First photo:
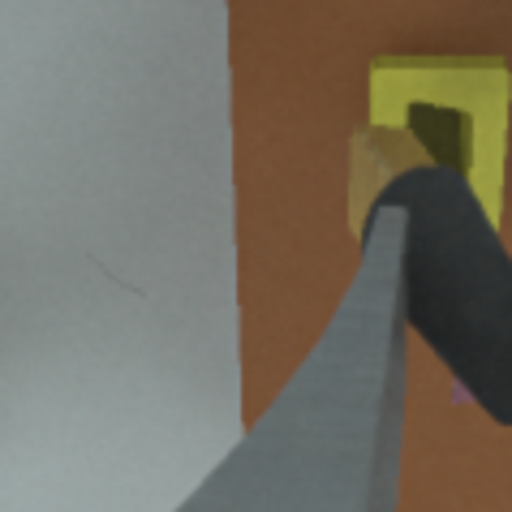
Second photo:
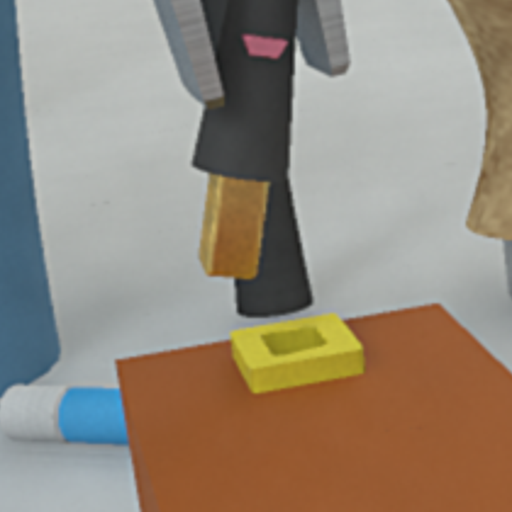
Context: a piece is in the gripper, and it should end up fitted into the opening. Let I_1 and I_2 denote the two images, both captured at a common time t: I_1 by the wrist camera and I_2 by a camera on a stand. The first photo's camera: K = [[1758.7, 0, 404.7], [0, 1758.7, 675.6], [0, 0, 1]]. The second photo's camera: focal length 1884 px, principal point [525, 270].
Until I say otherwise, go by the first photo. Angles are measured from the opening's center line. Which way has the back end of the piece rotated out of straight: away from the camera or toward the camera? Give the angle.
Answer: Away from the camera, 2.8°
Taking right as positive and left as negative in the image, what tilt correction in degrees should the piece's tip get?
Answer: 15.4°
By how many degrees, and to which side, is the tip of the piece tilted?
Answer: 15.4° to the left
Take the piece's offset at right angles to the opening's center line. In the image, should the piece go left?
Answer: No
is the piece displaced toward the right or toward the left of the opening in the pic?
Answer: toward the left
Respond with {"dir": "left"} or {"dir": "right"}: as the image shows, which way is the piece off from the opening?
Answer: {"dir": "left"}
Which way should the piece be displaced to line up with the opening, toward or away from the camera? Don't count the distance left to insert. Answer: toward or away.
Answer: away
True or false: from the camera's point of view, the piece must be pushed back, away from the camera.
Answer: True
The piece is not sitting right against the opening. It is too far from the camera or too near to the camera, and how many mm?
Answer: Too near to the camera, by 4 mm.
